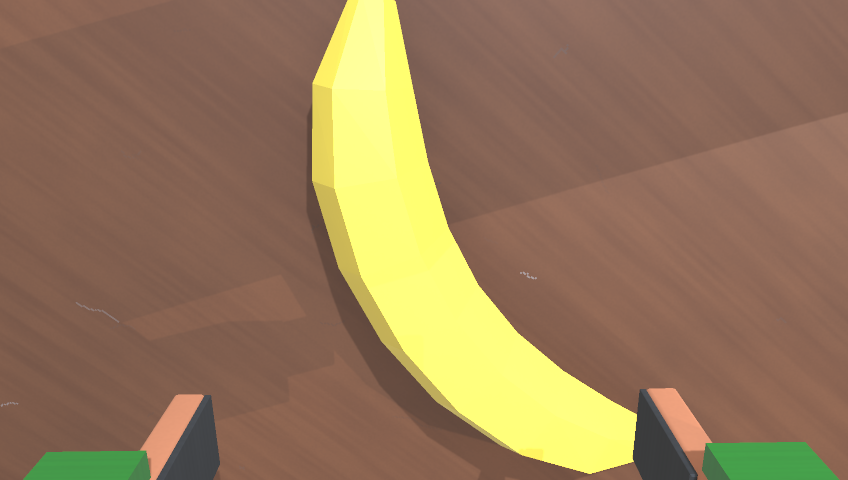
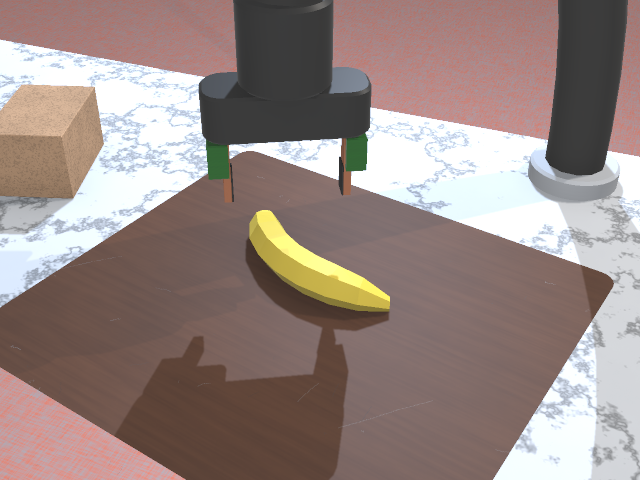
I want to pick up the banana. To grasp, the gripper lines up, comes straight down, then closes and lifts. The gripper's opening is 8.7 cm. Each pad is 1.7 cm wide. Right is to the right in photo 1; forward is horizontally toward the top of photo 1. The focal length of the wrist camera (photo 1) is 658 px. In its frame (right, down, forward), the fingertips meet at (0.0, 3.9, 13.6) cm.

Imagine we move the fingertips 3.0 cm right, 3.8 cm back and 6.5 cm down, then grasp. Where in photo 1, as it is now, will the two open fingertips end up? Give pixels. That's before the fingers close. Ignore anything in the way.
(382, 410) and (653, 406)

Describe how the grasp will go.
It slips out of the fingers as they lift.
